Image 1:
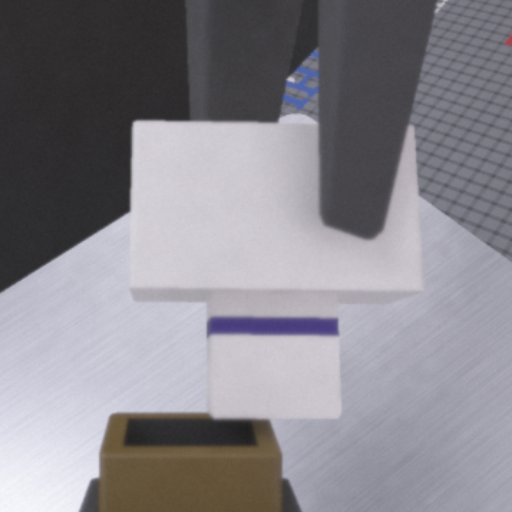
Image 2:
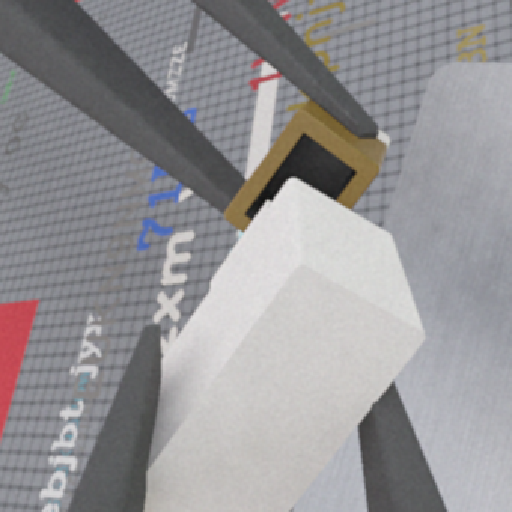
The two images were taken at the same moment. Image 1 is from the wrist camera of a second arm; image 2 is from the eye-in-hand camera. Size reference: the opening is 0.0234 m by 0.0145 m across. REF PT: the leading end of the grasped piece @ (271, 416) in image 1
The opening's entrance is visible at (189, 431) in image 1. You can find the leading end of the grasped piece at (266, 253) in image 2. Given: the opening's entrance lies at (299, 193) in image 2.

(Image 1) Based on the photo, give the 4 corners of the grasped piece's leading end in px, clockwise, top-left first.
(209, 415), (322, 416), (338, 419), (214, 418)

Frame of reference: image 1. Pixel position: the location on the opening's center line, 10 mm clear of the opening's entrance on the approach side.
(189, 377)

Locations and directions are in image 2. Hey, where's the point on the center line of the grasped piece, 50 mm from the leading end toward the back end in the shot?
(269, 412)

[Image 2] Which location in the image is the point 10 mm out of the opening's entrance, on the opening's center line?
(291, 206)

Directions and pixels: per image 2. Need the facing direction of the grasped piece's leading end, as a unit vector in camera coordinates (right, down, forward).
[-0.04, -0.27, 0.96]

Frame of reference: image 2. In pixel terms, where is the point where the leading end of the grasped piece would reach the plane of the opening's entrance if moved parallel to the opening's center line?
(268, 250)

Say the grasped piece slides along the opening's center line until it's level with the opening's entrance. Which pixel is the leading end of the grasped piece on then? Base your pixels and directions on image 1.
(270, 428)

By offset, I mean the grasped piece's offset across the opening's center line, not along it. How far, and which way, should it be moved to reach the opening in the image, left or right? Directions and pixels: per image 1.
14.8 mm left

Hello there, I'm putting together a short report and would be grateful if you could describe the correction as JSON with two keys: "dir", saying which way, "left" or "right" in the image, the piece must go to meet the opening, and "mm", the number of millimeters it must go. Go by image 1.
{"dir": "left", "mm": 14.8}

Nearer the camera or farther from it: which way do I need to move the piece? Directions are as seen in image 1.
Nearer the camera.

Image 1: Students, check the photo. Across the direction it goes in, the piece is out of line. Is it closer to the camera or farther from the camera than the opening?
Farther

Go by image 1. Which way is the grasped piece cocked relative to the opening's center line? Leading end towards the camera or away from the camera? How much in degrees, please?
Towards, 16°

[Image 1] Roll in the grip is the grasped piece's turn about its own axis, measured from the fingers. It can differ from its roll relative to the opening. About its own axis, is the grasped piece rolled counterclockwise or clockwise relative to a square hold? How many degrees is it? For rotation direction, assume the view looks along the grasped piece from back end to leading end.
Clockwise, 31°

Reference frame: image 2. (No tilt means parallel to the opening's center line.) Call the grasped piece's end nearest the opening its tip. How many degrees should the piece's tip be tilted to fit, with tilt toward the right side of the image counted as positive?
13°

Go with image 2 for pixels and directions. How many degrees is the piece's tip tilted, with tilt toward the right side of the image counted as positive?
-13°
